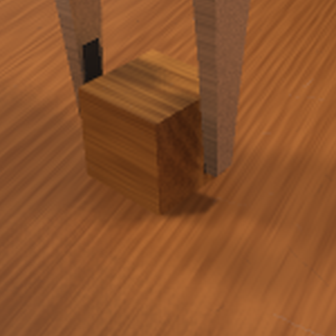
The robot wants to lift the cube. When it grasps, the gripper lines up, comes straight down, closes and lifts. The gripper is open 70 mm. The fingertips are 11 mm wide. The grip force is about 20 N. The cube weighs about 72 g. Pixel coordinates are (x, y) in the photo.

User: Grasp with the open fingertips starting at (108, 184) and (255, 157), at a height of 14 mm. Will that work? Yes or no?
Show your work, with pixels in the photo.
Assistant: Way in: clear.
The fingers overlap it by 35 mm from their tips.
They meet a corner or a slope.
That's too steep for friction to hold.
Answer: No
